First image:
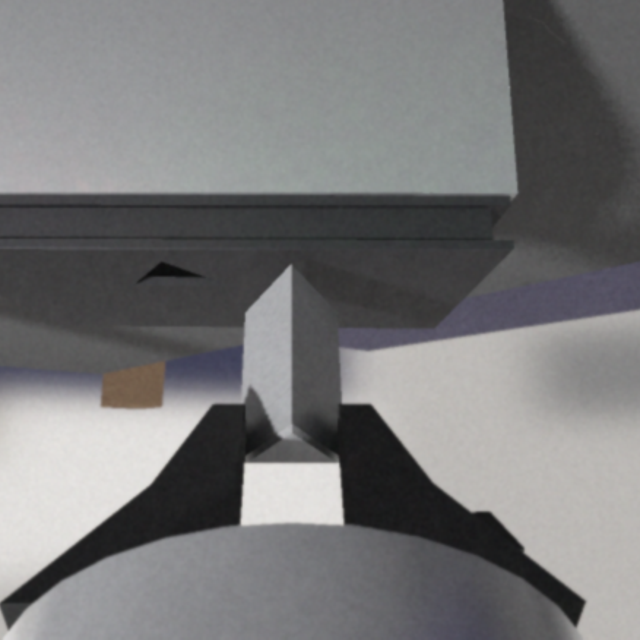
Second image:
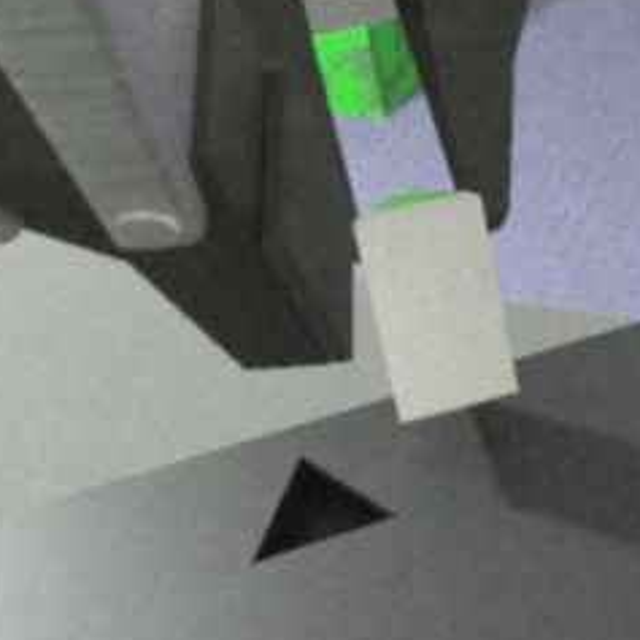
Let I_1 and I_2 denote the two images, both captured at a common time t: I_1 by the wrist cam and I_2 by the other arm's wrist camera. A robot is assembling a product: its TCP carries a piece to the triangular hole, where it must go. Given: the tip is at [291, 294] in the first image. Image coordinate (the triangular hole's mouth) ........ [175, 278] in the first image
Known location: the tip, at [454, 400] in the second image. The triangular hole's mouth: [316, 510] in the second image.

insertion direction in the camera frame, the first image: [0.02, -0.97, 0.24]

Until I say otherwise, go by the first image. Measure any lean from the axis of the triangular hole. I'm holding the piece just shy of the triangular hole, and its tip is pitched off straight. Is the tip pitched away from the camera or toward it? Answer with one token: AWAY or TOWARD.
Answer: AWAY

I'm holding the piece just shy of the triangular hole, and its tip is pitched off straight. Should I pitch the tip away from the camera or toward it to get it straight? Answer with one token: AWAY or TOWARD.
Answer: TOWARD
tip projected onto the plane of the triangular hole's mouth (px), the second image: [458, 424]
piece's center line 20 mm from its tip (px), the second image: [430, 293]
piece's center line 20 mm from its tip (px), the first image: [291, 375]
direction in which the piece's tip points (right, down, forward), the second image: [0.16, 0.92, 0.37]

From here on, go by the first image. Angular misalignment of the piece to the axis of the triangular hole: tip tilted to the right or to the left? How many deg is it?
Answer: 1° right
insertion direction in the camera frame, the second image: [0.05, 0.74, 0.67]
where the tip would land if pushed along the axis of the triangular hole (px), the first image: [291, 267]
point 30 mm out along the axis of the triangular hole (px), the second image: [271, 377]
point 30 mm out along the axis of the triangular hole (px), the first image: [167, 405]

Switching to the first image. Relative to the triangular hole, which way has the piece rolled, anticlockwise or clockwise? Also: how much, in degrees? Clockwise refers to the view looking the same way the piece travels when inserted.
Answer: 2° clockwise

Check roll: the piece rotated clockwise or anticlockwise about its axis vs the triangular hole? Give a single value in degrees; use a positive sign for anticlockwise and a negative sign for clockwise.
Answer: -2

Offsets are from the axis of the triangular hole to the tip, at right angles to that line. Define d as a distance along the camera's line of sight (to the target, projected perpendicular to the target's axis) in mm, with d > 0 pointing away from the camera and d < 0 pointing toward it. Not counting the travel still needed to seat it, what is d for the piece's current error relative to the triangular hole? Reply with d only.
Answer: -13.3

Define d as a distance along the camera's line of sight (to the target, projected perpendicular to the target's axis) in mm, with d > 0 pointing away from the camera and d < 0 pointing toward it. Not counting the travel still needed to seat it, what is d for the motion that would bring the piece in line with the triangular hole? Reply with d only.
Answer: 13.3

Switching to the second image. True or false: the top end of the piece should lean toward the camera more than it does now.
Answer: True

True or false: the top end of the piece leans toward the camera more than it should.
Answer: False
